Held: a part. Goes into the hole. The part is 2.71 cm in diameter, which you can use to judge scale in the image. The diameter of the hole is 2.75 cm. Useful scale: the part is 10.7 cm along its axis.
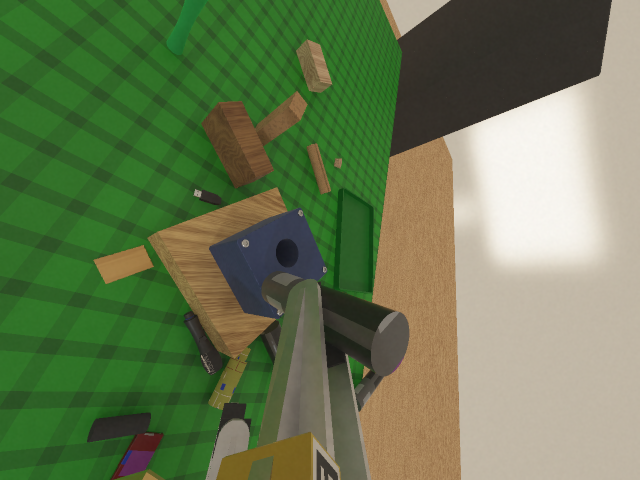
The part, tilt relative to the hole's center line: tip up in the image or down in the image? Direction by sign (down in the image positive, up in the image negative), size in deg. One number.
-10

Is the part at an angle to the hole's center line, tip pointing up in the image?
Yes

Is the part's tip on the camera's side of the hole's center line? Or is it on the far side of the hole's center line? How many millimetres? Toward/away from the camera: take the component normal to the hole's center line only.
Camera's side, 24.7 mm

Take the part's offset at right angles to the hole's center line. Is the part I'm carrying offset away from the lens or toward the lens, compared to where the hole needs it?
It's offset toward the lens.

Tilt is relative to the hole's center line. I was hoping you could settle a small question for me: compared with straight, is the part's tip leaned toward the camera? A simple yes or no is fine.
No

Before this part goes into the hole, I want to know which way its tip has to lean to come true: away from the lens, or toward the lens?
Toward the lens

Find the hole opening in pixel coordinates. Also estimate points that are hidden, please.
x=287, y=253

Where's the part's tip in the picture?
x=277, y=287

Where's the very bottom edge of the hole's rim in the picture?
x=288, y=267

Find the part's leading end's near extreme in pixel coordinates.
x=261, y=288

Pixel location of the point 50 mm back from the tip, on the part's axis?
x=313, y=305

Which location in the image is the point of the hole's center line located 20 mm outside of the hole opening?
x=302, y=251

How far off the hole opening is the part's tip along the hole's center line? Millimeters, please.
15.3 mm

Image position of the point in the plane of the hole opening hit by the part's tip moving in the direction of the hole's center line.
x=266, y=287
